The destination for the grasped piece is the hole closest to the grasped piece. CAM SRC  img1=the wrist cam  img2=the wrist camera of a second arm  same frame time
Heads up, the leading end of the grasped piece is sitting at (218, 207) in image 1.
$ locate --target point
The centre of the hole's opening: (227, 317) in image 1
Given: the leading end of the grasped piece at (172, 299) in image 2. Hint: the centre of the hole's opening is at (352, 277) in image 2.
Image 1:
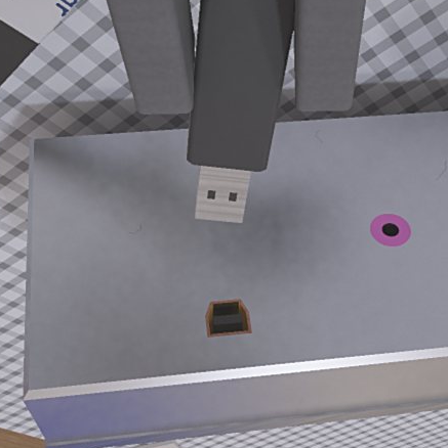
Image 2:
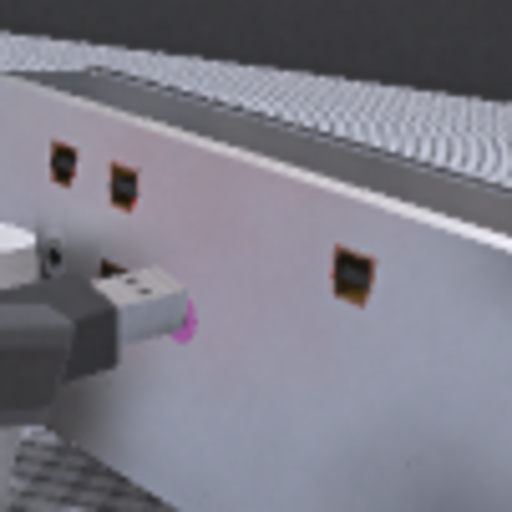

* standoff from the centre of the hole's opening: 39.2 mm
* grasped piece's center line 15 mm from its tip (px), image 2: (80, 323)
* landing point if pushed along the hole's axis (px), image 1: (221, 322)
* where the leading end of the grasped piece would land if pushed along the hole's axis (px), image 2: (359, 273)

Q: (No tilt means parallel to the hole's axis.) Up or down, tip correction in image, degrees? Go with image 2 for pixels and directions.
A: Down 6°

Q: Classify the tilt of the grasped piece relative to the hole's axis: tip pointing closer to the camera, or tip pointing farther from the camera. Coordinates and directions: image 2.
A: closer

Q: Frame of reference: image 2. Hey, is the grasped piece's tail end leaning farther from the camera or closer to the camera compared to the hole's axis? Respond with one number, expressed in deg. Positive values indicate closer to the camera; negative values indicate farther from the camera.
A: -11
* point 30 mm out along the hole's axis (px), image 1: (227, 234)
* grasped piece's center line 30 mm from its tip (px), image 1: (241, 46)

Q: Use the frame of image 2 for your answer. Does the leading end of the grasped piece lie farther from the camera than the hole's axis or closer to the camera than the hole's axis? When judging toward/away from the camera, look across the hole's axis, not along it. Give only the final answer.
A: closer

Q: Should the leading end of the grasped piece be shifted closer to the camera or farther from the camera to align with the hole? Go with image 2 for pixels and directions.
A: farther
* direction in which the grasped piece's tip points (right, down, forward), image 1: [-0.16, 0.64, 0.75]
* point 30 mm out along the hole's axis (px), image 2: (213, 296)

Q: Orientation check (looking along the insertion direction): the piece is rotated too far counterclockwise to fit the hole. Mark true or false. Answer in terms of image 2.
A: False

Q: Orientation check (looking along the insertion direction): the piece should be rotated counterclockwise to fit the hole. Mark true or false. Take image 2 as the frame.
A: True

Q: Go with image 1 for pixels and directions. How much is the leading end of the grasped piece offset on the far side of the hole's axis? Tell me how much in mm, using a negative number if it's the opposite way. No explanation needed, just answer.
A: -1.2
